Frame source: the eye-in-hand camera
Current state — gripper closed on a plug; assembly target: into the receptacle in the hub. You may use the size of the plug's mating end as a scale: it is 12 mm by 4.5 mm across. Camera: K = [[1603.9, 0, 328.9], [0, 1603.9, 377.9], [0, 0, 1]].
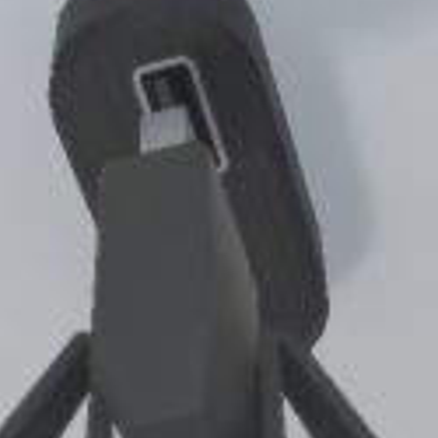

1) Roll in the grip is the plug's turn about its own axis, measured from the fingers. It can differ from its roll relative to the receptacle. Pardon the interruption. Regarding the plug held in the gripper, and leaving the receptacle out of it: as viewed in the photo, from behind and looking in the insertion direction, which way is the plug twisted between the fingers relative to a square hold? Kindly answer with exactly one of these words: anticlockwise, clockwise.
anticlockwise
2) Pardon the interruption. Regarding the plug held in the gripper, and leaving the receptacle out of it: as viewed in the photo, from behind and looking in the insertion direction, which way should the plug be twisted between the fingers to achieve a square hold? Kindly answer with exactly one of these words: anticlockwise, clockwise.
clockwise
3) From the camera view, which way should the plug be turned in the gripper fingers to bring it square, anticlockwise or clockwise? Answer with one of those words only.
clockwise
